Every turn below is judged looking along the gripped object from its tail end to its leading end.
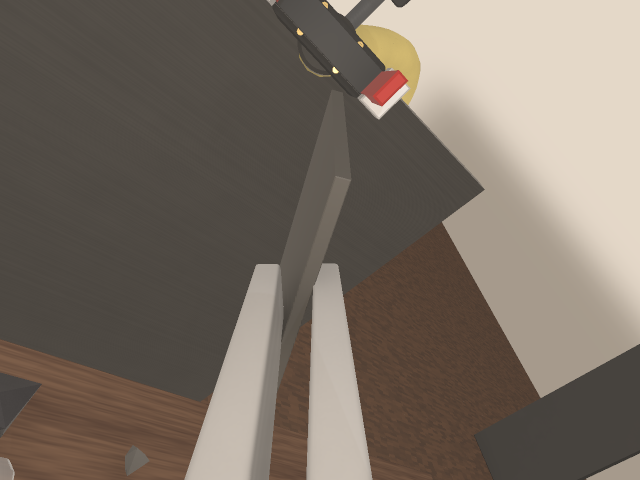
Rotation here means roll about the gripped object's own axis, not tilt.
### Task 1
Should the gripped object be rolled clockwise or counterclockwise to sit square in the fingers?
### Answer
counterclockwise
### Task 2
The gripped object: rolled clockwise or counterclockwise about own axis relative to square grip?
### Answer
clockwise
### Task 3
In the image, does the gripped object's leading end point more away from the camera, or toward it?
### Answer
away
